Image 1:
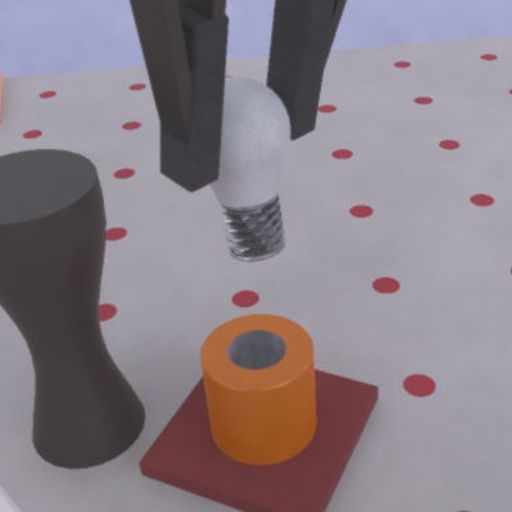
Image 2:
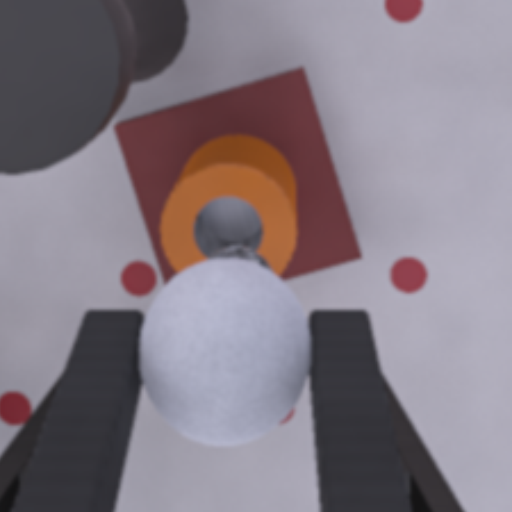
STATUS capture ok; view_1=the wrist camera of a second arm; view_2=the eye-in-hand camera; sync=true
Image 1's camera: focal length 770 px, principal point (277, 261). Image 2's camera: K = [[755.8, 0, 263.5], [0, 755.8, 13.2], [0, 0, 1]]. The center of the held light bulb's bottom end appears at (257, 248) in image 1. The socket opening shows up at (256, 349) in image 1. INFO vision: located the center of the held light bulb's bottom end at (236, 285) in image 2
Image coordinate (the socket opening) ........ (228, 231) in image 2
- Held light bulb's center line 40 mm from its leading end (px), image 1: (228, 80)
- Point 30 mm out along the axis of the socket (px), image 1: (247, 251)
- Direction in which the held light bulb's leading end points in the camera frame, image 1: [0.14, 0.86, 0.48]
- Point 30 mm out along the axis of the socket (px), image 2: (212, 293)
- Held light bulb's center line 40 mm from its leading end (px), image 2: (219, 382)
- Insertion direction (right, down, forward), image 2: [0.04, -0.07, 1.00]
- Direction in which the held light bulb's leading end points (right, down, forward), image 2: [0.02, 0.07, 1.00]
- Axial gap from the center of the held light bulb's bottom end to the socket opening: 0.028 m
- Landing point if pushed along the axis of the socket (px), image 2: (246, 227)
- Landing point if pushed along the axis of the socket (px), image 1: (265, 339)
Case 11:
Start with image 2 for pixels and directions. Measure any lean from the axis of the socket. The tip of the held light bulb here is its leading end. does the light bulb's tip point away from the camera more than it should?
yes
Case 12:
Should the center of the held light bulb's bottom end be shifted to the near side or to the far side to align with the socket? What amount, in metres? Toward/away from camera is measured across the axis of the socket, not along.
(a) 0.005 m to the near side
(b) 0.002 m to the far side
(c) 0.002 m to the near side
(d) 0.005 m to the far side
b
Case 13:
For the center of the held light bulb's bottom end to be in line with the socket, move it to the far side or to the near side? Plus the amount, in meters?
Far side, 0.002 m
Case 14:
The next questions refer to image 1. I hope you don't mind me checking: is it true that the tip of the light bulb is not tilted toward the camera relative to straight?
No
